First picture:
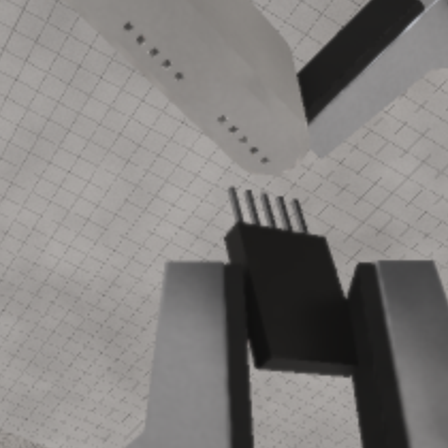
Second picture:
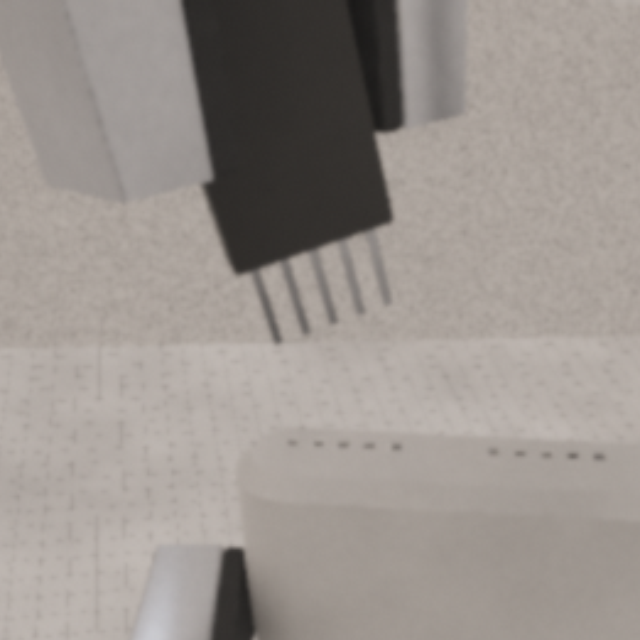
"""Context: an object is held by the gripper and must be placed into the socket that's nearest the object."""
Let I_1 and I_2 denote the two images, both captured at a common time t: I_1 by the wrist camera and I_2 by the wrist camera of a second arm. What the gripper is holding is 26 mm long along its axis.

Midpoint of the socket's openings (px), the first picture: (244, 140)
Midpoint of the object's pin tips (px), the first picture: (263, 194)
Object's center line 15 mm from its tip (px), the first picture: (289, 286)
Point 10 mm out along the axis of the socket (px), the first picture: (249, 184)
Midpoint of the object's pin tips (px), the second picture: (333, 322)
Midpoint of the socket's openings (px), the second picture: (343, 443)
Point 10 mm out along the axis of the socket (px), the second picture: (340, 350)
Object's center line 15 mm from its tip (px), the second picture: (281, 140)
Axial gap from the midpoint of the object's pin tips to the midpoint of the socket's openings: 14 mm
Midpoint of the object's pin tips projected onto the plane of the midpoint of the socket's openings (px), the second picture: (338, 454)
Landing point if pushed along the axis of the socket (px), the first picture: (255, 134)
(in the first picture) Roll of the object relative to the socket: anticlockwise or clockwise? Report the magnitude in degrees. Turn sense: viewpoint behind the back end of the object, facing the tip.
Anticlockwise, 24°
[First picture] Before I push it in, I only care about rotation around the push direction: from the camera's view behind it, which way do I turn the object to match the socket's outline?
Clockwise
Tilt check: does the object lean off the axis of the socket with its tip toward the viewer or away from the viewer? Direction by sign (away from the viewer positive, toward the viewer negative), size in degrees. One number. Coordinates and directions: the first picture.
-12
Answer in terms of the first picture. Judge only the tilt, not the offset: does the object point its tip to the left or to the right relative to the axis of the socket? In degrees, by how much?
Left, 6°
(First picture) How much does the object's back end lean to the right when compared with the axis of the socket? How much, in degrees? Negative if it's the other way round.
6
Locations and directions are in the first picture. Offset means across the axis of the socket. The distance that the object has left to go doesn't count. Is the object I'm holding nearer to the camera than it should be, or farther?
It's nearer than it should be.
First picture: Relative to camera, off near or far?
Near
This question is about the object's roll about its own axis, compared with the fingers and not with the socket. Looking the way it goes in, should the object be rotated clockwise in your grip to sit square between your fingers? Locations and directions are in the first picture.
No
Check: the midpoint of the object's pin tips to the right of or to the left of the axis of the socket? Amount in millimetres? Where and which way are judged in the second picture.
Left, 1 mm
